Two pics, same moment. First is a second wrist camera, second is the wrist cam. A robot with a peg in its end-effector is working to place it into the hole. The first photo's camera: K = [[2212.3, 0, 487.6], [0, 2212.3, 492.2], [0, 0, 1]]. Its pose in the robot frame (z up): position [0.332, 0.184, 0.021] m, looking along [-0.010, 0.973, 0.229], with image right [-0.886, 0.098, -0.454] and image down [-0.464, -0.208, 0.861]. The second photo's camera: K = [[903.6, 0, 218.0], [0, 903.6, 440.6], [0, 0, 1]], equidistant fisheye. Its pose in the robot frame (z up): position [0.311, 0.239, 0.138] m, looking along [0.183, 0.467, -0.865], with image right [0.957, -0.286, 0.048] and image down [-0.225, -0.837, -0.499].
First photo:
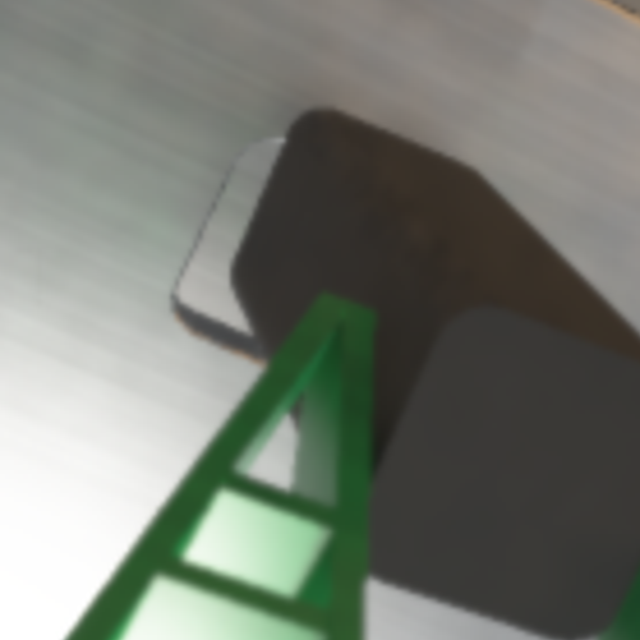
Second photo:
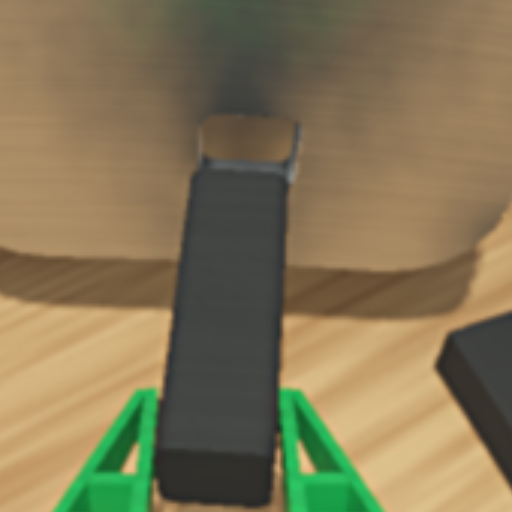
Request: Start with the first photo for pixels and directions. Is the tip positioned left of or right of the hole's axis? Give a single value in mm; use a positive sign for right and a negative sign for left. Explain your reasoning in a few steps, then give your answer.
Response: Tip at (359, 236), hole at (303, 268)
Gap along the axis ≈ 6.3 mm
Pushed straight in, it lands at (348, 215)
Its miss has a component of 45.7 px right
Scale that way ≈ 14.59 px/mm
Offset = 45.7 / 14.59 = 3.1 mm
=> 3.1
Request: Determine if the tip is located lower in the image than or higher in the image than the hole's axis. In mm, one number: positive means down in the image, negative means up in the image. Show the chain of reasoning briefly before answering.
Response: Tip at (359, 236), hole at (303, 268)
Gap along the axis ≈ 6.3 mm
Pushed straight in, it lands at (348, 215)
Its miss has a component of 51.2 px up in the image
Scale that way ≈ 14.31 px/mm
Offset = 51.2 / 14.31 = 3.6 mm
=> -3.6
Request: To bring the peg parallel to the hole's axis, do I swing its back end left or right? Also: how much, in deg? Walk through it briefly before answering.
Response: Tip at (359, 236)
30 mm back along its center line: (458, 377)
If it were straight, that would be at (428, 367)
The difference has a component of 29.9 px right
At about 18.6 px/mm, that's 29.9 / 18.6 = 1.6 mm
Its back end leans asin(1.6 / 30) = 3° that way, so its tip points left
=> Left, 3°
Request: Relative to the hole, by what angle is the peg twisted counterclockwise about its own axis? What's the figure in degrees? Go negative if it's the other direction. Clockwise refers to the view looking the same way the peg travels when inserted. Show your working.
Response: Across its tip, its midline runs from (316, 333) to (403, 137)
Matched to the hole, that would run from (312, 332) to (407, 139)
So it's rolled about 3° counterclockwise
=> 3
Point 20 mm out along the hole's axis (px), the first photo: (336, 349)
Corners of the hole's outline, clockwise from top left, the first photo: (253, 128), (444, 218), (351, 401), (162, 318)
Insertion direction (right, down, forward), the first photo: [-0.18, -0.34, 0.92]
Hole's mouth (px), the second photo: (248, 154)
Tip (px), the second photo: (238, 204)
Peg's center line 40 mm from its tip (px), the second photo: (218, 438)
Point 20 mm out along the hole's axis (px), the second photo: (248, 252)
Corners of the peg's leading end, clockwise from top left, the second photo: (189, 167), (289, 172), (284, 239), (191, 234)
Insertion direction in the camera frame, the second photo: [0.02, -0.87, 0.50]
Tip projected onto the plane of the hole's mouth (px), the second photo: (238, 175)
